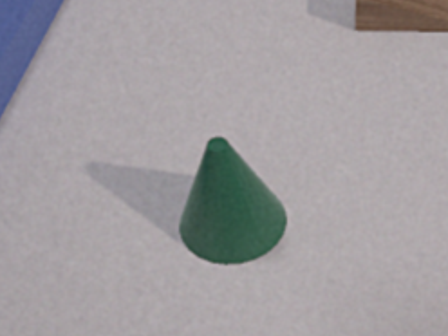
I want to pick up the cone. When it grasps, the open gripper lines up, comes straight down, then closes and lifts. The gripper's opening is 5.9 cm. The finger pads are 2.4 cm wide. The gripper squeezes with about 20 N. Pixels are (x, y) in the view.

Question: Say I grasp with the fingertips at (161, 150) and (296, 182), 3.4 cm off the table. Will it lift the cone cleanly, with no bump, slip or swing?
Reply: Yes
